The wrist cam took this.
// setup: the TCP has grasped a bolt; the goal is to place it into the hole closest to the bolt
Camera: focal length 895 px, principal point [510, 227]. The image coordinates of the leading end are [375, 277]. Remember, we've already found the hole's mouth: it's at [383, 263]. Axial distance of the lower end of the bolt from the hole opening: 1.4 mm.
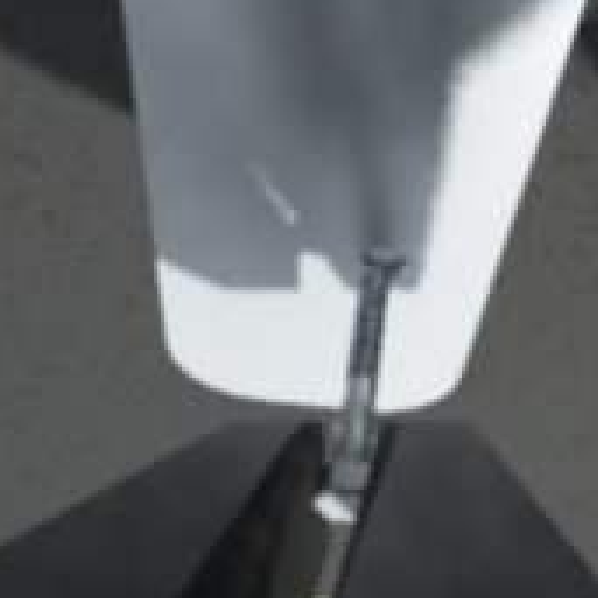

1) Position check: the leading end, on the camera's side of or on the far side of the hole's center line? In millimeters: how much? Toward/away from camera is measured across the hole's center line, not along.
0 mm
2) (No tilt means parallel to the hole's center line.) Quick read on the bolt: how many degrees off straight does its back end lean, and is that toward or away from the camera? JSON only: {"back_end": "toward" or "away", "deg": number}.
{"back_end": "toward", "deg": 5}
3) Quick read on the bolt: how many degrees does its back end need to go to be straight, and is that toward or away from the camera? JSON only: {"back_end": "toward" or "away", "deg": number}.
{"back_end": "away", "deg": 5}
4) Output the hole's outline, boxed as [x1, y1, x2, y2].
[362, 250, 405, 276]
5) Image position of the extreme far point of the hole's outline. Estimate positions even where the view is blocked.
[382, 276]
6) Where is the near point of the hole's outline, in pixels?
[385, 250]
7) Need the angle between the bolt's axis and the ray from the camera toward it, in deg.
48 deg
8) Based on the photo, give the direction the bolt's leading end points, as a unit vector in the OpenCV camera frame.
[-0.01, -0.70, 0.71]
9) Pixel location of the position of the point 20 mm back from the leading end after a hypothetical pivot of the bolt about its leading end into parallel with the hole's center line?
[351, 470]
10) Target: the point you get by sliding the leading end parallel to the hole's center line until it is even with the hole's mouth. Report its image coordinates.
[376, 265]
